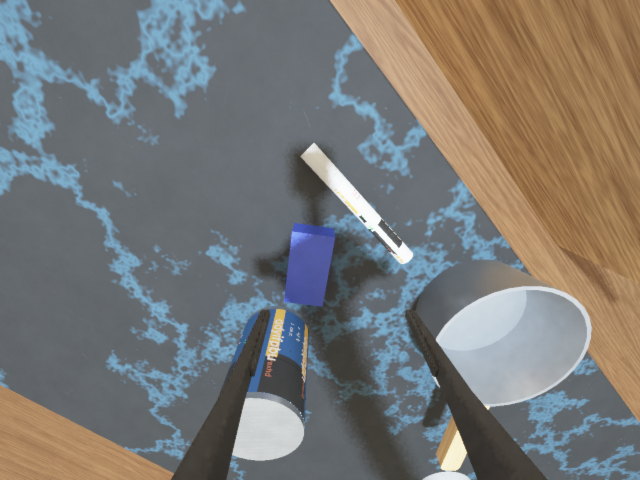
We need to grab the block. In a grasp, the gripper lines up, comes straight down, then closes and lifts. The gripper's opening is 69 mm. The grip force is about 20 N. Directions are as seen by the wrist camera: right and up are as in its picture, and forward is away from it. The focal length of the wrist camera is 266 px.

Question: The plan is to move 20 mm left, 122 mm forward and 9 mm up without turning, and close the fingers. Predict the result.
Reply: It's held firmly, and lifts cleanly.

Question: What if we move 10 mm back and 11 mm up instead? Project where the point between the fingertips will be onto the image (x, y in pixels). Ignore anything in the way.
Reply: [339, 294]

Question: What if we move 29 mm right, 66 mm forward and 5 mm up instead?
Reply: [369, 282]

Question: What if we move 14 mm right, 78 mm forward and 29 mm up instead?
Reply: [349, 249]

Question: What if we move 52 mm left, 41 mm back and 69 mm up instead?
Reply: [202, 152]
